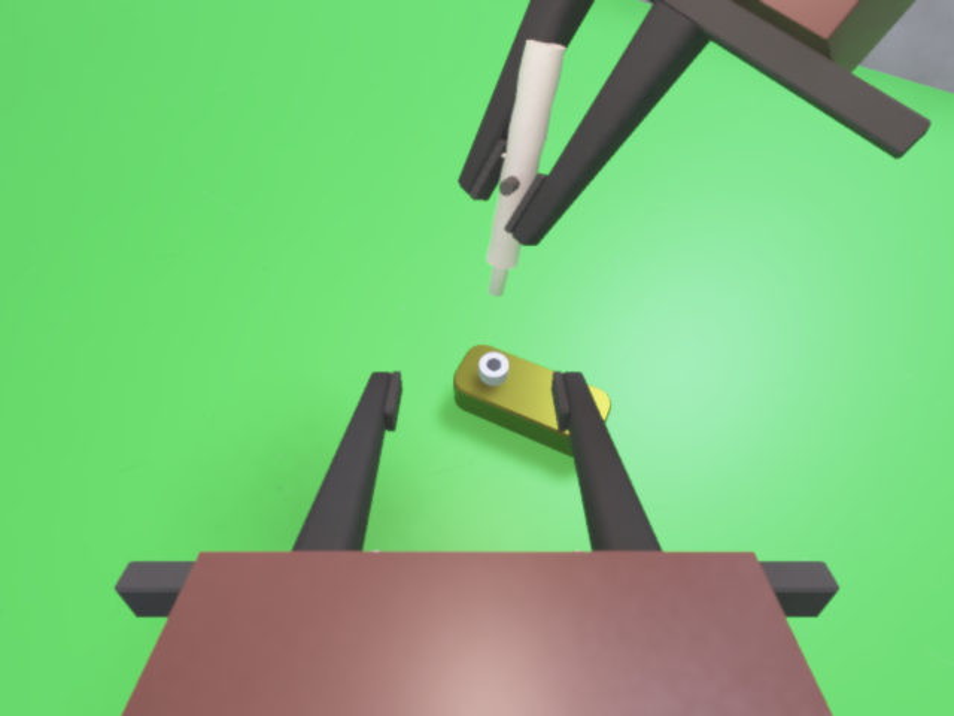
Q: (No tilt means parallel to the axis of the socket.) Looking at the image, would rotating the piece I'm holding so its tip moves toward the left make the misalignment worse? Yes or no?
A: Yes

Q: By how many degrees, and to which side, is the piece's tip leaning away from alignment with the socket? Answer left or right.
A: 8 degrees, left

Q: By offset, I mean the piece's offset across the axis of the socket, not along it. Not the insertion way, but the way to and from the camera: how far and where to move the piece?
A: 1.1 mm closer to the camera

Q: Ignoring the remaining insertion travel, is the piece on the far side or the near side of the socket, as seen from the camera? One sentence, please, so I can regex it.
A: It is on the far side.

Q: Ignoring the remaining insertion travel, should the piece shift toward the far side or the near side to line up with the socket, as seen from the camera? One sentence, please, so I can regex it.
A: It should shift toward the near side.

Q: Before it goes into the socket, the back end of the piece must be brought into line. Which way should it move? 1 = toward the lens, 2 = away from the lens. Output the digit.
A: 1
